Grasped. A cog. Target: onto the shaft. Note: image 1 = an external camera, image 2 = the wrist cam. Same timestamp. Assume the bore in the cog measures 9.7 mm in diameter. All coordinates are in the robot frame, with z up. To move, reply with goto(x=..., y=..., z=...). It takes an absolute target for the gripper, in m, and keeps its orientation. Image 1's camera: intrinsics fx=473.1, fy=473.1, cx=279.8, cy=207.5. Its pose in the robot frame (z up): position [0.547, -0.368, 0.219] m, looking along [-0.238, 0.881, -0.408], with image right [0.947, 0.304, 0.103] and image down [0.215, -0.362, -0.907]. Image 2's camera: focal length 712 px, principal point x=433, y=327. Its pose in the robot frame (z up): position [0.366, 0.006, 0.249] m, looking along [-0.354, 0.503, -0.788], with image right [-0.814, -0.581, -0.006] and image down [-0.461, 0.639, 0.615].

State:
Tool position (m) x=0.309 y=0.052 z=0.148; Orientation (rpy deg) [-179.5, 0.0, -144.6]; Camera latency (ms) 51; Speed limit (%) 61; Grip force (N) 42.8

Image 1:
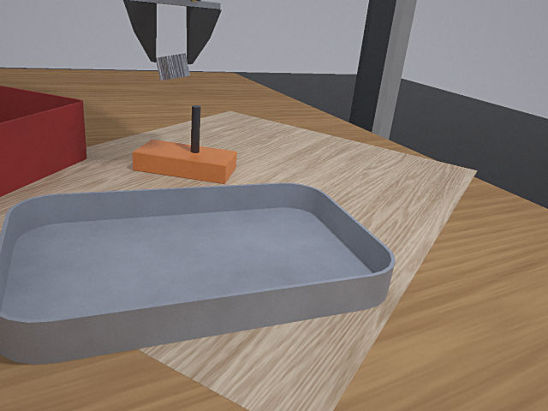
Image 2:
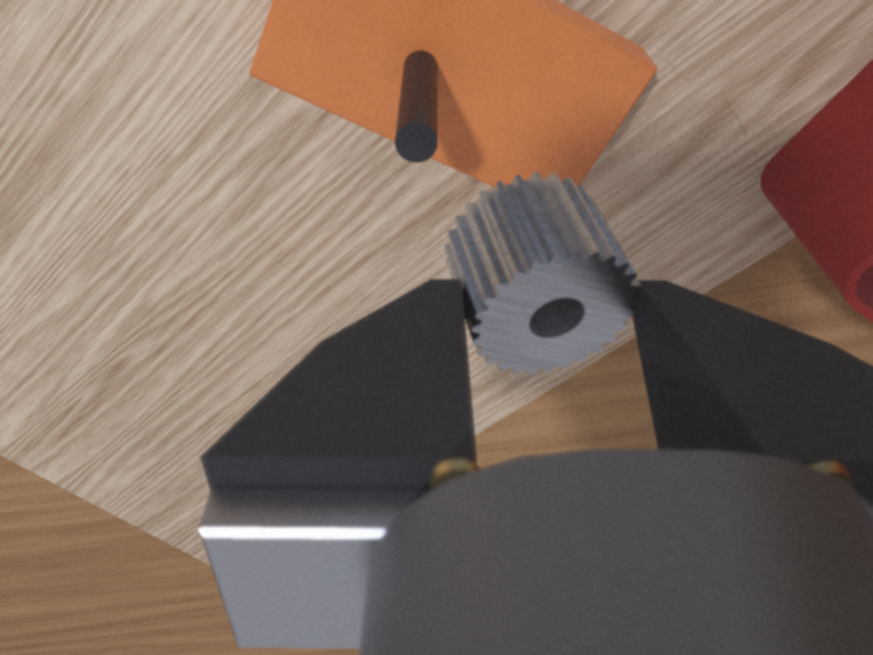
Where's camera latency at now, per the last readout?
51 ms
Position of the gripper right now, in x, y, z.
x=0.309 y=0.052 z=0.148
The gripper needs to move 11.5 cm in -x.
goto(x=0.194, y=0.052, z=0.148)
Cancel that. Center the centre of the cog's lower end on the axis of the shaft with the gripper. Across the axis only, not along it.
goto(x=0.330, y=0.057, z=0.148)
